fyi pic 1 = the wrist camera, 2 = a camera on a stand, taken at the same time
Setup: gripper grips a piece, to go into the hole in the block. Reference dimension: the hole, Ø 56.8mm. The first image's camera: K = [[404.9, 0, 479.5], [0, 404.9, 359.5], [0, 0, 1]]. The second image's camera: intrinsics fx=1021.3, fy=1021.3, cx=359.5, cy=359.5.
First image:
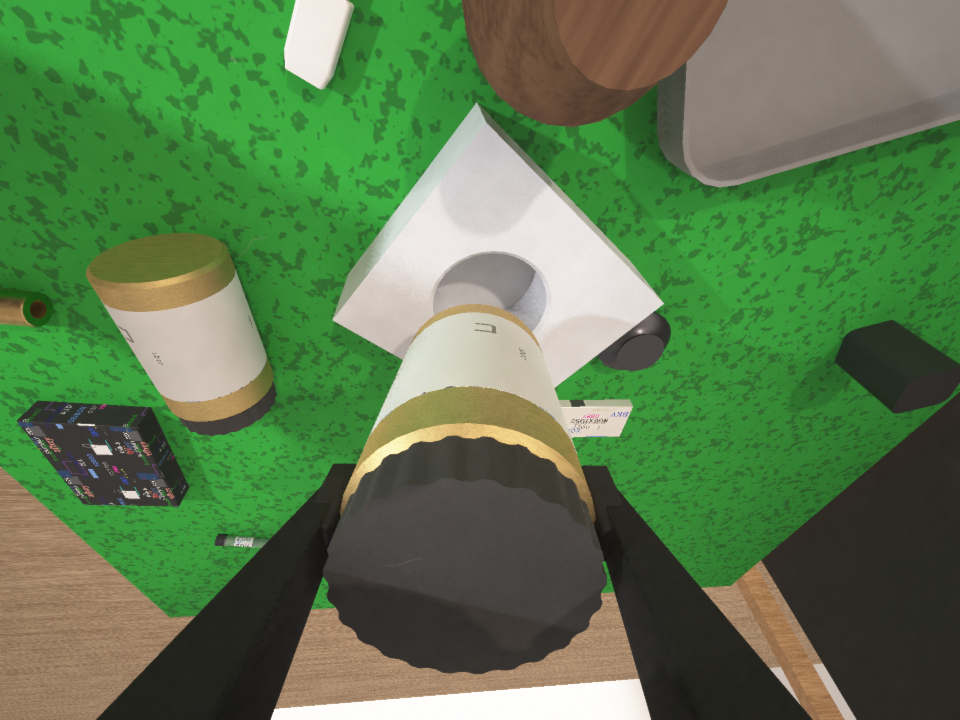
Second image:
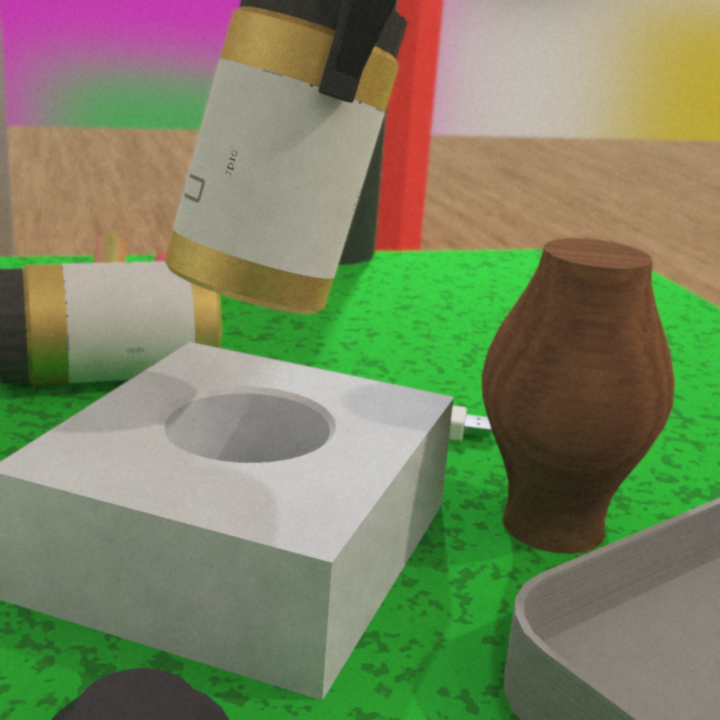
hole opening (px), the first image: (490, 308)
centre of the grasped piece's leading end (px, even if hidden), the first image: (474, 368)
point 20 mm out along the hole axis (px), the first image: (494, 332)
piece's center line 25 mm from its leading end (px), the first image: (473, 398)
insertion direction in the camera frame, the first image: [-0.08, -0.64, 0.76]
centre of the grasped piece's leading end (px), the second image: (243, 288)
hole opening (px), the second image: (248, 421)
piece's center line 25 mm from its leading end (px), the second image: (264, 217)
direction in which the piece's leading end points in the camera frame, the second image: [-0.30, 0.94, 0.18]
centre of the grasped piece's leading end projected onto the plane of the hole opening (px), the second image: (240, 408)
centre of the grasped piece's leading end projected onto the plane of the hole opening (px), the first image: (468, 308)
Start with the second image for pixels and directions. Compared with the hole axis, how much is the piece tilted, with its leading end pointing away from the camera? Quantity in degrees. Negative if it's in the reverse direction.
-10
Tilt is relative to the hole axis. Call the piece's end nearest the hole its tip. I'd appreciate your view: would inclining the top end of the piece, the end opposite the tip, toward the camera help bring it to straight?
Yes
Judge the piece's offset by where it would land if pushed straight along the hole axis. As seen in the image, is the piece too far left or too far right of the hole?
Too far left
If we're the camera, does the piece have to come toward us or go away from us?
toward us
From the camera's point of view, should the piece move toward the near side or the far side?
Toward the near side.
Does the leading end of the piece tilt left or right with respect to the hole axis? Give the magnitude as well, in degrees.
14 degrees left
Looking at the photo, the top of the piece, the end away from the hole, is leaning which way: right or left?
right
